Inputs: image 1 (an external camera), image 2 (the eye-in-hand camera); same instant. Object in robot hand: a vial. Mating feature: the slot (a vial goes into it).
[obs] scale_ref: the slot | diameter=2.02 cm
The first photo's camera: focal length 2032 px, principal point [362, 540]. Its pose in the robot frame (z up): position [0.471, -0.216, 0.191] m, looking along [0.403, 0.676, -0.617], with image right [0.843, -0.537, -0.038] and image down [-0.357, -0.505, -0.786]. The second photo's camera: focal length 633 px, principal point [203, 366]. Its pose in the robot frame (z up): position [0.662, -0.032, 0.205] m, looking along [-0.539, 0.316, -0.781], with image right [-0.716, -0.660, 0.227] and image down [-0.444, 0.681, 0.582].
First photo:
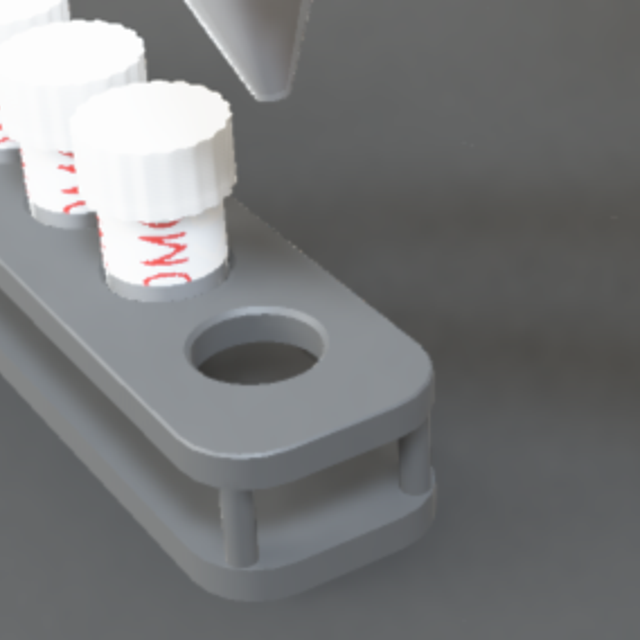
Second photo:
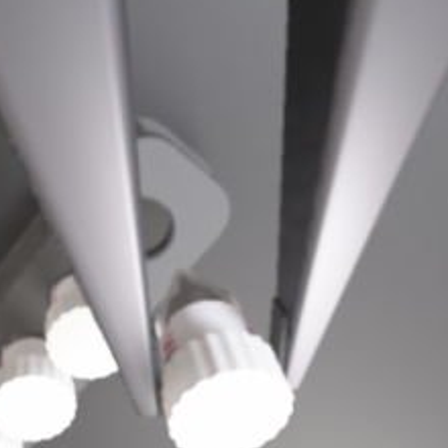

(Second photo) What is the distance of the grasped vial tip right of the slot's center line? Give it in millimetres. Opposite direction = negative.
+6.2
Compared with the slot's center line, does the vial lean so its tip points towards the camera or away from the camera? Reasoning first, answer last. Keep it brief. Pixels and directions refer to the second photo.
Tip at [182, 276]
30 mm back along its center line: [211, 358]
If it were straight, that would be at [211, 345]
The difference has a component of 13.6 px away from the camera
At about 3.78 px/mm, that's 13.6 / 3.78 = 3.6 mm
Its tail end leans asin(3.6 / 30) = 7° that way, so its tip points towards the camera
Answer: towards
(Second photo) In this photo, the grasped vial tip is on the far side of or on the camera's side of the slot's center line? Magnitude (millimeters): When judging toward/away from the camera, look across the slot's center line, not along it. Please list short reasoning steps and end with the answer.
The second photo: tip at [182, 276], slot at [140, 230]
The first photo: tip at [272, 93], slot at [256, 344]
Let g be the gap along the axis, d the offset away from the second photo's camera, and s the offset to the right in the second photo
s ≈ 6.2 mm
In the second photo it looks 13.7 mm out along the axis: 0.43 g + 0.9 d - 0.03 s = 13.7
In the first photo it looks 33.3 mm out along the axis: 0.84 g + 0.03 d - 0.54 s = 33.3
Solving: g = 43.8 mm, d = -5.5 mm
Answer: camera's side, 5.5 mm
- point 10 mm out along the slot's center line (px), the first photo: [251, 287]
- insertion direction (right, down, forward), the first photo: [0.04, 0.79, 0.62]
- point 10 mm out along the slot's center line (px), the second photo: [145, 244]
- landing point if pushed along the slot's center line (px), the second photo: [153, 207]
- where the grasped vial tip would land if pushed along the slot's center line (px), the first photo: [292, 365]
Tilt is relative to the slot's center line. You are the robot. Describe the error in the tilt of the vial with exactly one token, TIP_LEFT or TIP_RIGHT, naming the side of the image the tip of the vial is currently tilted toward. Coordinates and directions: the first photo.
TIP_RIGHT
